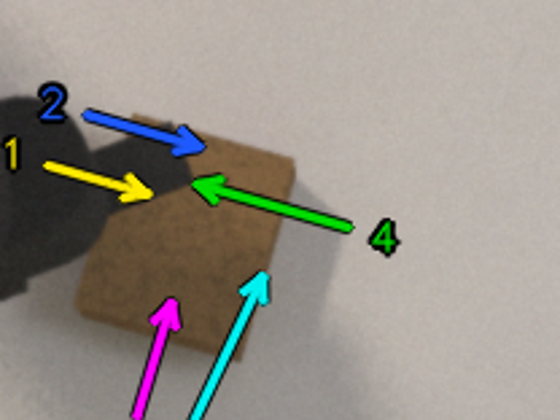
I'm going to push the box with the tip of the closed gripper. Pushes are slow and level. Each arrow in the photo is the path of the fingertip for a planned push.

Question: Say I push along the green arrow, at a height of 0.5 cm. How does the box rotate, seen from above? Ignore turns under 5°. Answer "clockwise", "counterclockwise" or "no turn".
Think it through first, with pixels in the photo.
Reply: The push goes from [348, 227] to [197, 184].
In the photo, it goes mostly left.
The center of mass is at [187, 239]. Projected to the push's height, it's at [188, 245].
The push's line passes above the center of mass.
Pushing left, above the center of mass, turns it counterclockwise.
Answer: counterclockwise
